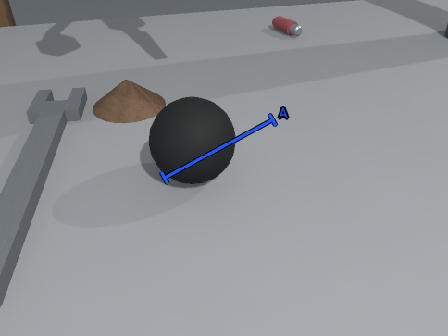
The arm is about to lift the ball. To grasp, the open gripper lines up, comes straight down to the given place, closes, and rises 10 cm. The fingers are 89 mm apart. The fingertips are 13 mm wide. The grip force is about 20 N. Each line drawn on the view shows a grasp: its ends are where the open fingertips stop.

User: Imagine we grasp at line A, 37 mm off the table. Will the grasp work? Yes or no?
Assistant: No
